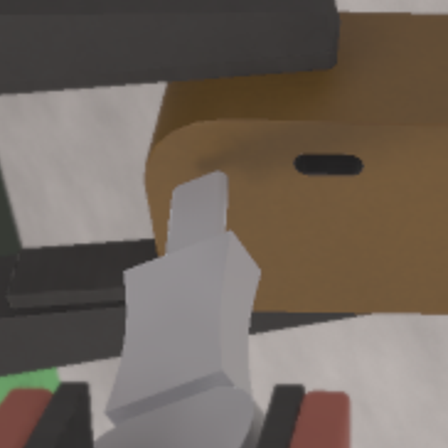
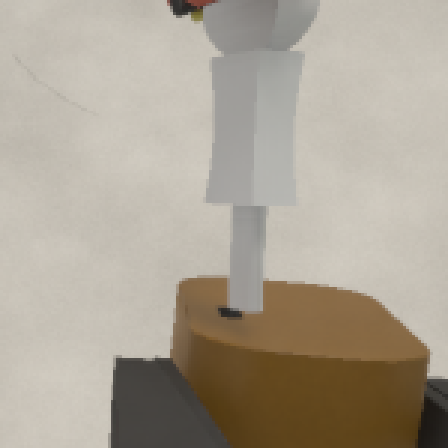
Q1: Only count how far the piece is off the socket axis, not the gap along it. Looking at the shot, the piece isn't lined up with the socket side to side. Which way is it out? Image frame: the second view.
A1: Right
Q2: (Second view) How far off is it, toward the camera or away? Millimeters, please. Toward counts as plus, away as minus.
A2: +11.1 mm
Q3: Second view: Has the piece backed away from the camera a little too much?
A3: No
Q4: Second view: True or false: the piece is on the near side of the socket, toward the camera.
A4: True
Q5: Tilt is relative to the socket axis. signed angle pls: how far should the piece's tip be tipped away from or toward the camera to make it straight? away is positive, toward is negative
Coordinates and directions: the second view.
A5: +6°
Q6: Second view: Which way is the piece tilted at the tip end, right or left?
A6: Right
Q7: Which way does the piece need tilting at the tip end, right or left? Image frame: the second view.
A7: Left
